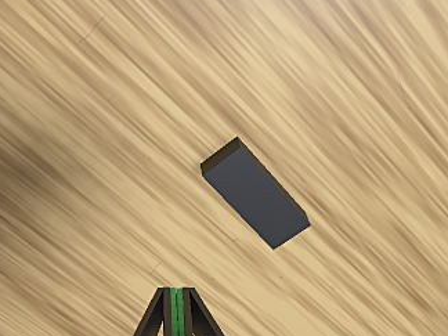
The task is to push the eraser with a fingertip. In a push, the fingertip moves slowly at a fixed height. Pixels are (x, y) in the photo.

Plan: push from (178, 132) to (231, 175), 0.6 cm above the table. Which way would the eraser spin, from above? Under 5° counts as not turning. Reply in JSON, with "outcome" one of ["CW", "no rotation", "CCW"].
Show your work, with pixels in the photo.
In the photo, it goes mostly right.
The center of mass is at (255, 194).
The push's line passes through the center of mass.
Pushing right, through the center of mass, slides it with almost no turn.
Answer: {"outcome": "no rotation"}
